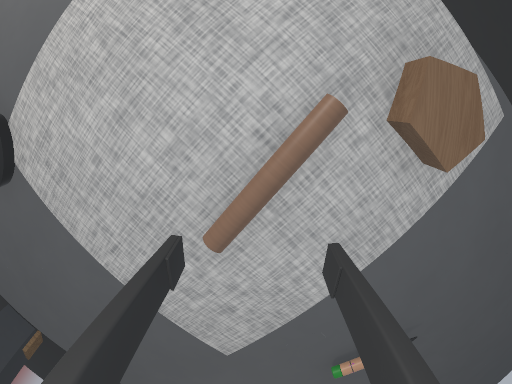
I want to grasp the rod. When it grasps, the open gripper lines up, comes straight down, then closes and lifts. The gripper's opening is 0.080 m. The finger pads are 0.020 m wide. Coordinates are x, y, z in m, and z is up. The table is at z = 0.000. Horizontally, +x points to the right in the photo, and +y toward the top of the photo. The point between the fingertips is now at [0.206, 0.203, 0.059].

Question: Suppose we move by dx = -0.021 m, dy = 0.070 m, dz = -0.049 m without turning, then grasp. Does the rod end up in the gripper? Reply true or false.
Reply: false

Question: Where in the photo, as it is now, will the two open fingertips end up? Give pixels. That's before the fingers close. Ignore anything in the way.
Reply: [168, 122] and [285, 124]

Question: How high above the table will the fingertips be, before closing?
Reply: 0.010 m

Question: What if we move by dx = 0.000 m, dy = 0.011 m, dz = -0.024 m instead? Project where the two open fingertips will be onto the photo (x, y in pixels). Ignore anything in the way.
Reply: [192, 216] and [318, 222]

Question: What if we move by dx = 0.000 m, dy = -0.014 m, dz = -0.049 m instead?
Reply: [204, 234] and [308, 239]
